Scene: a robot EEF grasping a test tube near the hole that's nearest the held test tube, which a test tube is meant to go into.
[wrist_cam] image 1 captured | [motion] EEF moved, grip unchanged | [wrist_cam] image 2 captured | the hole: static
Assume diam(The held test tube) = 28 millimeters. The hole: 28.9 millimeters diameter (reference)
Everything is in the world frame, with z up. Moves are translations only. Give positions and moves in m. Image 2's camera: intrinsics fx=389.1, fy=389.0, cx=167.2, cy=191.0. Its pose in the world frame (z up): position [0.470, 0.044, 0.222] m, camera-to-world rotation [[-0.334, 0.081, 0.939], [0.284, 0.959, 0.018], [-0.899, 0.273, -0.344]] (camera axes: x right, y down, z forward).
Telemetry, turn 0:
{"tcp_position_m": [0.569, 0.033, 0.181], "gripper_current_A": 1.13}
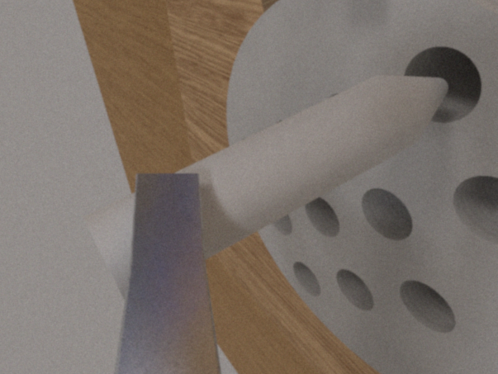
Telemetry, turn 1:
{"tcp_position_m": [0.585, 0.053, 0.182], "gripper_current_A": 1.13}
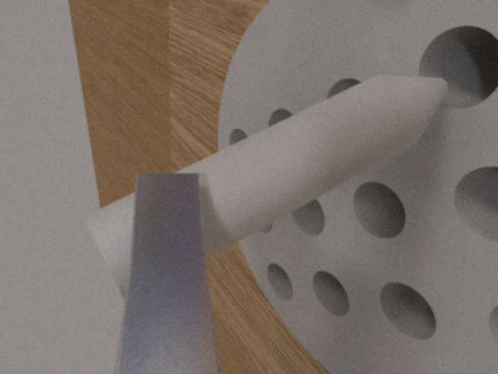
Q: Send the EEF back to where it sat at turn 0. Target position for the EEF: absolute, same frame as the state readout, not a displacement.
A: [0.569, 0.033, 0.181]
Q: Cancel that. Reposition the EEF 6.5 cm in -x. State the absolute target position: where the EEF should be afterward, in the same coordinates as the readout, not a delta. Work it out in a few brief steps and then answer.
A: Now at [0.585, 0.053, 0.182]
Move by [-0.065, 0.000, 0.000]
x: 0.585 - 0.065 = 0.520
y: 0.053 + 0.000 = 0.053
z: 0.182 + 0.000 = 0.182
Answer: [0.520, 0.053, 0.182]
